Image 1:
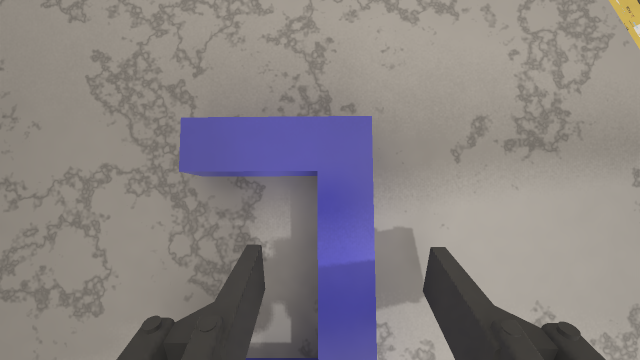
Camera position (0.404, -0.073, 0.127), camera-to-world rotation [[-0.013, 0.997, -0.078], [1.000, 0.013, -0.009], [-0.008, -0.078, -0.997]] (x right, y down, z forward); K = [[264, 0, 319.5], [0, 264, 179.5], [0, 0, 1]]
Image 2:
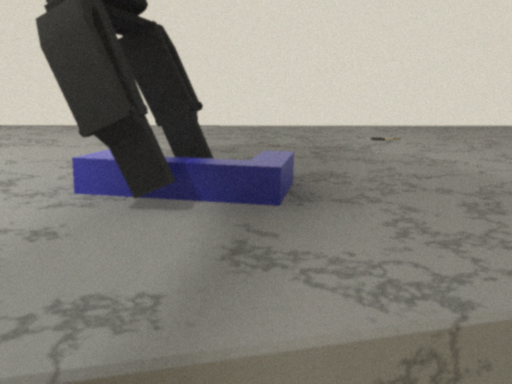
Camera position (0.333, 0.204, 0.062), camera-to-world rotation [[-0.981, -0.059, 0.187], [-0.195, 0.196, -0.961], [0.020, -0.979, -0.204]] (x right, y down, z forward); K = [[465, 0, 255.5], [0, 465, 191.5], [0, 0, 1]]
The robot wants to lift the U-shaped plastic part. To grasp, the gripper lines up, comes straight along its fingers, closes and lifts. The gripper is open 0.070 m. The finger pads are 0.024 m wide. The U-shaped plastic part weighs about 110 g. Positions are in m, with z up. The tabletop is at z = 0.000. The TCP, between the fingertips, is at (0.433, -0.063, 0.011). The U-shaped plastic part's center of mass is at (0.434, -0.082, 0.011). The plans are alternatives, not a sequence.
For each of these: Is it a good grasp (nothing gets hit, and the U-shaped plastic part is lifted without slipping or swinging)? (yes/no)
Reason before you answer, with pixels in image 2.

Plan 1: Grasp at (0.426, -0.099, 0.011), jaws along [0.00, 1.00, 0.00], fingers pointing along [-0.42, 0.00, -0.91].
Open fingertips: (191, 178) and (221, 163)
Their height above the table: 0.011 m
Way in: a finger hits the U-shaped plastic part at (162, 159).
Answer: no

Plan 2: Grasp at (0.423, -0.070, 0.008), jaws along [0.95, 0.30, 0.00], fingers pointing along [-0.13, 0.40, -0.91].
Open fingertips: (142, 182) and (255, 182)
Their height above the table: 0.008 m
Way in: a finger hits the U-shaped plastic part at (256, 156).
Answer: no

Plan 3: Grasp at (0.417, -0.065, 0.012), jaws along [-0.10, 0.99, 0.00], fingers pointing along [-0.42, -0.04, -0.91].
Open fingertips: (192, 188) and (216, 169)
Their height above the table: 0.012 m
Way in: clear.
The fingers overlap it by 0.017 m from their tips.
Width at the pads: 0.024 m
Once gripped, the pads press on it head-on.
Weight: about 110 g
Center of mass: (188, 173)
The pads can hold that.
Answer: yes

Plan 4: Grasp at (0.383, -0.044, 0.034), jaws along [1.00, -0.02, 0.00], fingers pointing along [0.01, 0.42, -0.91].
Open fingertips: (193, 145) and (318, 151)
Their height above the table: 0.034 m
Way in: clear.
Between the pads: nothing. They close 0.014 m to the side of it.
Answer: no

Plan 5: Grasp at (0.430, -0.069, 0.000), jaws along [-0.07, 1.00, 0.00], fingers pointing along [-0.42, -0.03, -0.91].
Open fingertips: (170, 207) and (201, 184)
Their height above the table: 0.000 m
Way in: a finger hits the table at (148, 207).
Answer: no

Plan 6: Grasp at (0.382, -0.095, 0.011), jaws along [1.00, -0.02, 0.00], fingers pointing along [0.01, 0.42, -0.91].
Open fingertips: (219, 171) and (323, 177)
Their height above the table: 0.011 m
Way in: clear.
The fingers overlap it by 0.018 m from their tips.
Width at the pads: 0.022 m
Once gripped, the pads press on it head-on.
Weight: about 110 g
Center of mass: (188, 173)
The pads can hold that.
Answer: yes
